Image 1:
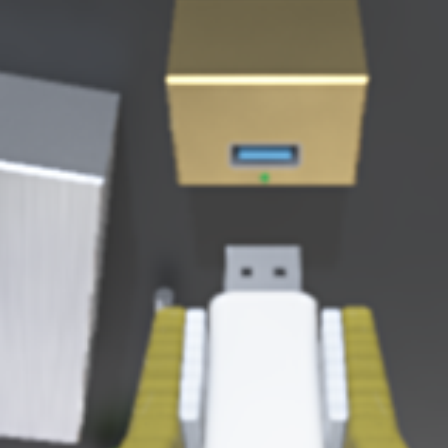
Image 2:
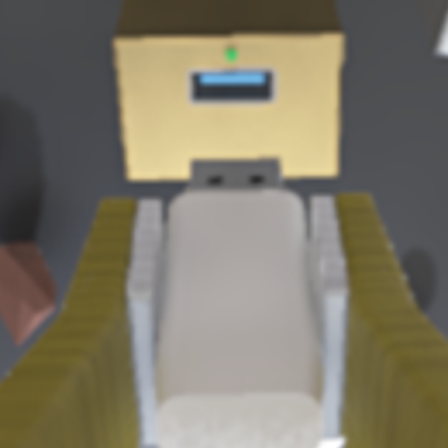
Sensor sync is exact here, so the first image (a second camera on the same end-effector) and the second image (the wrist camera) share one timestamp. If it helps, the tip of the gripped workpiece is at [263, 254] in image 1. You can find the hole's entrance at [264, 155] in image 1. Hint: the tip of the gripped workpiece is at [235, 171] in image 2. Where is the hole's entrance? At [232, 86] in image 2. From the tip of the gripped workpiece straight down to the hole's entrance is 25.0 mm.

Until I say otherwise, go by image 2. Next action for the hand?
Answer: It's lined up and straight, so push it straight in.
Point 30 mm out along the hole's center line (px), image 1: [265, 278]
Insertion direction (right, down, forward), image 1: [0.00, -0.77, 0.64]
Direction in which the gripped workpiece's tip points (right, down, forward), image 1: [0.00, -0.77, 0.64]
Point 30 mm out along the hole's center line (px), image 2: [233, 191]
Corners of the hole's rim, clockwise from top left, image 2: [190, 72], [273, 70], [273, 100], [191, 102]
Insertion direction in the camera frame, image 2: [-0.01, -0.55, 0.83]
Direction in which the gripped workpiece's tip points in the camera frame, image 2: [-0.01, -0.55, 0.83]
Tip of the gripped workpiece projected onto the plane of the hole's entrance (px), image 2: [234, 87]
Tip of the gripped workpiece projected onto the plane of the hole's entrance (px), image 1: [263, 155]
